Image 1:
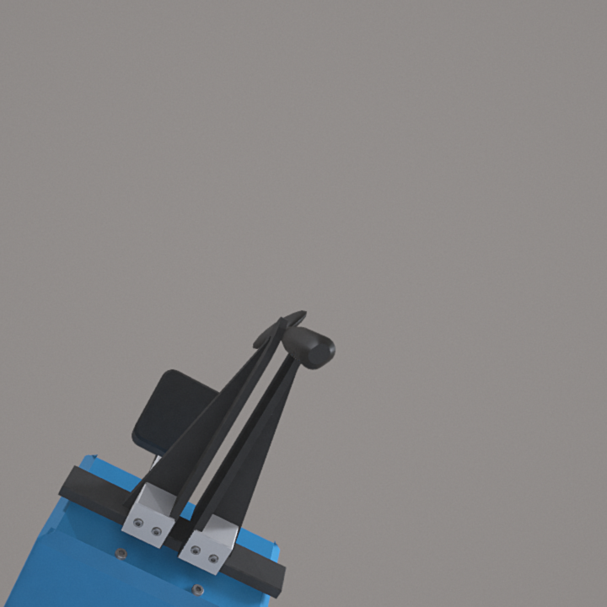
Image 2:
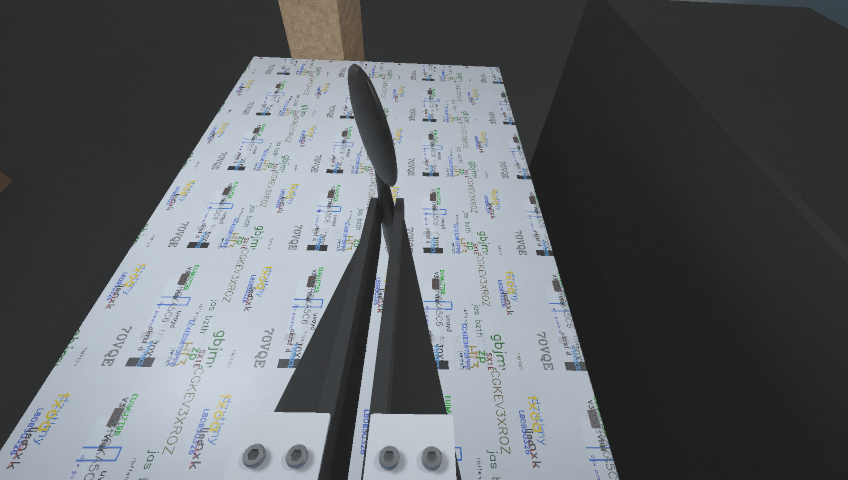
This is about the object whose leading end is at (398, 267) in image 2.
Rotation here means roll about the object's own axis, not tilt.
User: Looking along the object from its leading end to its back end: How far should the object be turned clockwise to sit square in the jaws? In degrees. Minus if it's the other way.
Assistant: -28
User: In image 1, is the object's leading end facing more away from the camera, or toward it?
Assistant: toward
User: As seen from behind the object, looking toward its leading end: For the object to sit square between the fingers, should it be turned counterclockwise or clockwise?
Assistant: clockwise
